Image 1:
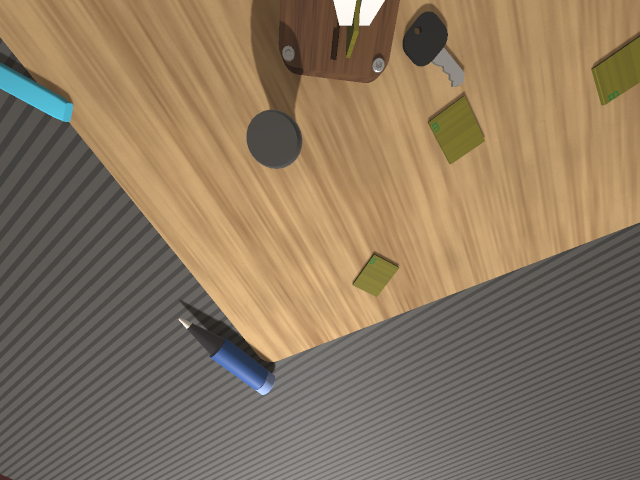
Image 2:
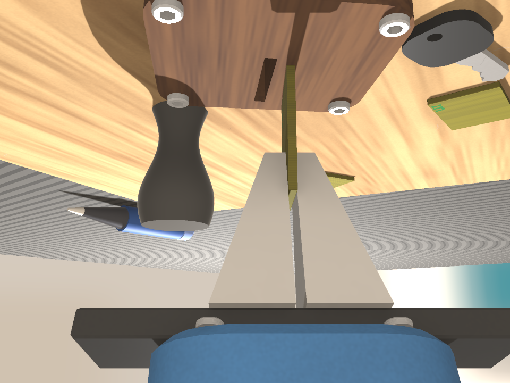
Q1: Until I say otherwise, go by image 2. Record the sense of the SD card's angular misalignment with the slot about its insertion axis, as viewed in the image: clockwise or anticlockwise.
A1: anticlockwise
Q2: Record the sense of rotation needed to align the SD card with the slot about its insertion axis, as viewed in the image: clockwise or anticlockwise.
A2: clockwise
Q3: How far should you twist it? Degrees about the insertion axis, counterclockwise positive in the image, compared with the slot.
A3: -6
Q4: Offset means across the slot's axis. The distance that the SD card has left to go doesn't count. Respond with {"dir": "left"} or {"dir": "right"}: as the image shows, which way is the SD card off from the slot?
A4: {"dir": "right"}
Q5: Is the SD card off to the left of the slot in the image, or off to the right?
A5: It's off to the right.
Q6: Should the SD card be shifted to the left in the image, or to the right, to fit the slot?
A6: It should be shifted to the left.
